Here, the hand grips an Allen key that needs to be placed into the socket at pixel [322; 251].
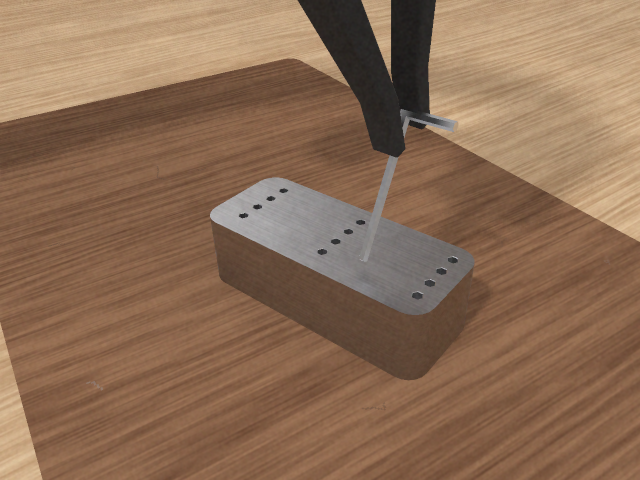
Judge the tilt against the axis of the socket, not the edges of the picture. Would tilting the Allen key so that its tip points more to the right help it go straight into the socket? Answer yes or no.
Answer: yes
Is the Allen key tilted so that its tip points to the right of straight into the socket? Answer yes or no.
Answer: no
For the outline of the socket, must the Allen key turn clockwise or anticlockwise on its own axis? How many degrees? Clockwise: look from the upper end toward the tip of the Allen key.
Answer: Can't tell exactly from this view: somewhere between 25 degrees clockwise and 17 degrees anticlockwise. I'd look again from closer, or from another side.
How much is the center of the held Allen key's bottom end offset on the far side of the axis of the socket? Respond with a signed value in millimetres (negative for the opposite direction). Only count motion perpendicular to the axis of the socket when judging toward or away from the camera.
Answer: -11
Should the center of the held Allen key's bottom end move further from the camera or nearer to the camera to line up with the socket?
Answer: further
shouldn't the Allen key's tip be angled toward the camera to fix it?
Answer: no
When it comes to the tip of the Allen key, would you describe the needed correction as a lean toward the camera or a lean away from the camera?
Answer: Away
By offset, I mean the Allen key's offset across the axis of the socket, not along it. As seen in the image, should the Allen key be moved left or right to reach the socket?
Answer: Left
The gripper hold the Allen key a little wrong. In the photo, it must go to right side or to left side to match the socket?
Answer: Left side
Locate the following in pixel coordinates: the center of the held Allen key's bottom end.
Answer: (362, 260)
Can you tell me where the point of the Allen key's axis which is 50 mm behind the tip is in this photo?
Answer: (402, 126)
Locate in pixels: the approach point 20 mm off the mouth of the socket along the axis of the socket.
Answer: (321, 207)
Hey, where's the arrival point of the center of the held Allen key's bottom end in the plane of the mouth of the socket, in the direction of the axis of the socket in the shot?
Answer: (362, 269)
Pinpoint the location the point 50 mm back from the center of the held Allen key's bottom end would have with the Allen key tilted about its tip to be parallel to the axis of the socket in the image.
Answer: (366, 135)
